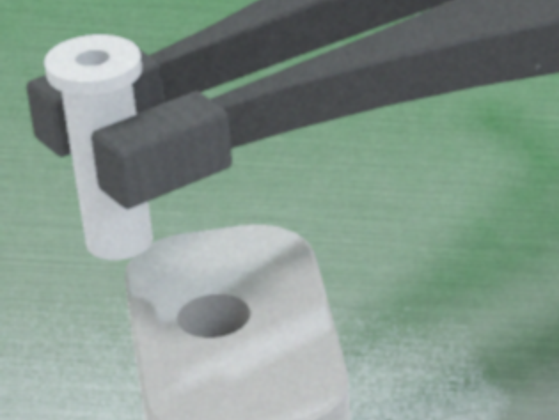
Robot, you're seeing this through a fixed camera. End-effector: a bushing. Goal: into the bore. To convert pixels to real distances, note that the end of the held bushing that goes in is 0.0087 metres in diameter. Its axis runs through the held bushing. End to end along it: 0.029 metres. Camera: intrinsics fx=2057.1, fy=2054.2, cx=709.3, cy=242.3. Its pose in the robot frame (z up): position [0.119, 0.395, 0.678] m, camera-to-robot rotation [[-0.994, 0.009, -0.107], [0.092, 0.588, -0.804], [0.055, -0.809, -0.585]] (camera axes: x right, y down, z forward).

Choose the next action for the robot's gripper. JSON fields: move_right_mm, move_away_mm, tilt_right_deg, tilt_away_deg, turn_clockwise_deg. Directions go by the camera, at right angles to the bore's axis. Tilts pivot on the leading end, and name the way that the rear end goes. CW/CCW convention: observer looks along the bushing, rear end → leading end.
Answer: {"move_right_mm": 11.1, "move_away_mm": -10.7, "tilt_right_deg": 0, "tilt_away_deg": -1, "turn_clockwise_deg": 0}
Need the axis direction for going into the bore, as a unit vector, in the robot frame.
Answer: [0.00, 0.00, -1.00]
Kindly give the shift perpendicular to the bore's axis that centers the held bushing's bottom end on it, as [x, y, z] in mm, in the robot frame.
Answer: [-12.9, 8.4, 0.0]
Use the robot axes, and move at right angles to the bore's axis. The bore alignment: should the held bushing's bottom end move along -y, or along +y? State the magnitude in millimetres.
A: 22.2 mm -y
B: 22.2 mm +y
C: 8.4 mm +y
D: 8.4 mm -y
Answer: C
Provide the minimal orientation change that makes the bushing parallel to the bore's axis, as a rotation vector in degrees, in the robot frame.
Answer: [-1, -1, 0]
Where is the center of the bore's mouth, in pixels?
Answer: (213,315)
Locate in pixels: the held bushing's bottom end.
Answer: (119,241)
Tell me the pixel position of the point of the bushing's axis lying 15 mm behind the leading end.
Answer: (106,148)
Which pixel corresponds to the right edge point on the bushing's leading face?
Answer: (152,237)
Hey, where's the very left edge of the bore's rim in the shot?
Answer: (176,320)
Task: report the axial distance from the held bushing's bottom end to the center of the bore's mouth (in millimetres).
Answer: 6.6
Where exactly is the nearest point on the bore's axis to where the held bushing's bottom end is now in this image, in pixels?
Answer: (209,277)
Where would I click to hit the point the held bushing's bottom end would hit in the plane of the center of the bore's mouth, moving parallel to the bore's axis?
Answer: (125,279)
